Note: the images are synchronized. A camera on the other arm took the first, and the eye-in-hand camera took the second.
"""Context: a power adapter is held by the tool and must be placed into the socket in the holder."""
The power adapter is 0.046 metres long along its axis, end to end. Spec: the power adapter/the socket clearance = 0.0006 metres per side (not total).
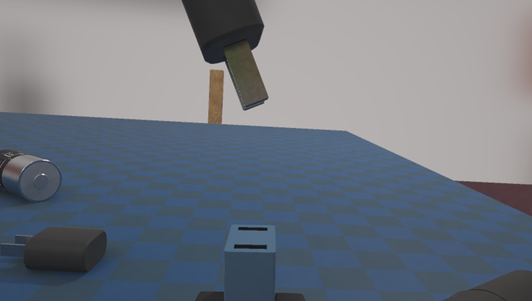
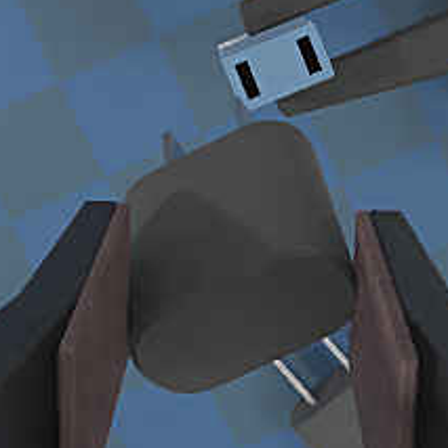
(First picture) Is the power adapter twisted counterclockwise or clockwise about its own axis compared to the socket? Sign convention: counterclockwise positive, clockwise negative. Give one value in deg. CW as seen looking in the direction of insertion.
7
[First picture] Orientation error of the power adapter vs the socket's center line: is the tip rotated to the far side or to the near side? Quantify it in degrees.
5 degrees to the near side
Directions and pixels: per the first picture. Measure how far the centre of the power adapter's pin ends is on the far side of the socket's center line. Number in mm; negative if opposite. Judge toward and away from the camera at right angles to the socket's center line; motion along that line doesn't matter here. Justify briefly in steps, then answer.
Tip at (255, 105), socket at (251, 237)
Gap along the axis ≈ 30.8 mm
Pushed straight in, it lands at (254, 218)
Its miss has a component of 18.3 px to the far side
Scale that way ≈ 1.22 px/mm
Offset = 18.3 / 1.22 = 15.0 mm
Final answer: 15.0
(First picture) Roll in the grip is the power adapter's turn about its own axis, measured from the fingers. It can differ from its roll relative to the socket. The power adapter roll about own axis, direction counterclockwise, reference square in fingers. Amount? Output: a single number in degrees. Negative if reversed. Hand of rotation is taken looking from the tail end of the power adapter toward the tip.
28
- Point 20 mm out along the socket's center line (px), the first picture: (252, 154)
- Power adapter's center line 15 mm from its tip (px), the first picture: (235, 51)
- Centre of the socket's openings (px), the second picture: (278, 67)
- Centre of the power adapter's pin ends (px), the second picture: (209, 128)
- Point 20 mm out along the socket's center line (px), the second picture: (288, 83)
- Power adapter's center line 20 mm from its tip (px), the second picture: (223, 201)
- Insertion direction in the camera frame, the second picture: [-0.06, -0.14, 0.99]
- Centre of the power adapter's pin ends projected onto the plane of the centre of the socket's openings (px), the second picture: (205, 97)
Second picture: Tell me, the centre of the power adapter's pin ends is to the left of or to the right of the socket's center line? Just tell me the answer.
Left
